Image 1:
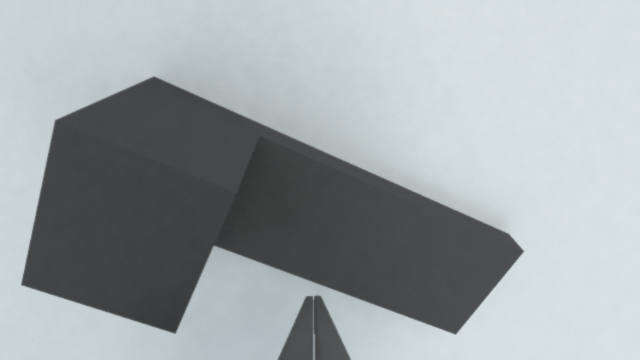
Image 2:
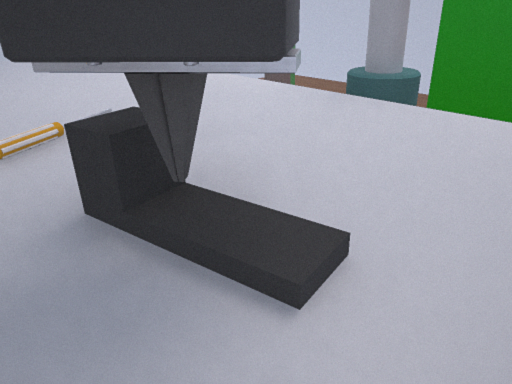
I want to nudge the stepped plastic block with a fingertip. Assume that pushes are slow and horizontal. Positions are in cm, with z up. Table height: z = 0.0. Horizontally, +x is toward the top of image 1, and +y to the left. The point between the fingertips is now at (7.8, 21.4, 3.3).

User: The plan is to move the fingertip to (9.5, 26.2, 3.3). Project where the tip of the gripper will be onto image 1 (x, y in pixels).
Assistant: (135, 257)

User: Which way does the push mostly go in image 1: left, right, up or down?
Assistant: left

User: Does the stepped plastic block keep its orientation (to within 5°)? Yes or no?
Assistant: No

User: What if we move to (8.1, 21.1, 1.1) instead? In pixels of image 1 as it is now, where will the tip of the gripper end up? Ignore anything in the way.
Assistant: (322, 250)

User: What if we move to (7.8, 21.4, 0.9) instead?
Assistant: (313, 254)

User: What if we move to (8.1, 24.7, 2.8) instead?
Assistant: (202, 284)

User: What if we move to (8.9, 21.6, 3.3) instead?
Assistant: (305, 273)
